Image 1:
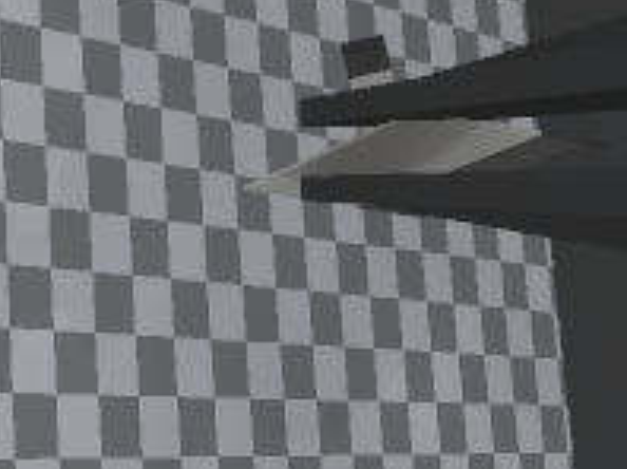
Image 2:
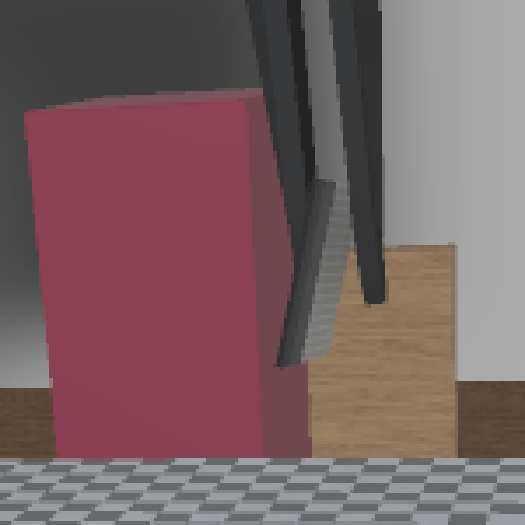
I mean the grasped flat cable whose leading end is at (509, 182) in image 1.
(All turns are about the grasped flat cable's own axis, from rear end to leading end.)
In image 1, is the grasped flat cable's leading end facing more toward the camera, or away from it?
away

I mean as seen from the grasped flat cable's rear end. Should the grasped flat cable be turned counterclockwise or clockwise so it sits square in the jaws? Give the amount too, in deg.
clockwise, 20°

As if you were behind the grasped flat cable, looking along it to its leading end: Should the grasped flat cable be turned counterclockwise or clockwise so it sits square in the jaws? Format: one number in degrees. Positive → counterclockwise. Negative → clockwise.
-20

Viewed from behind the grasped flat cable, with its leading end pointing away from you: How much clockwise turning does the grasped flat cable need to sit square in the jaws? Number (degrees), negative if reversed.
20
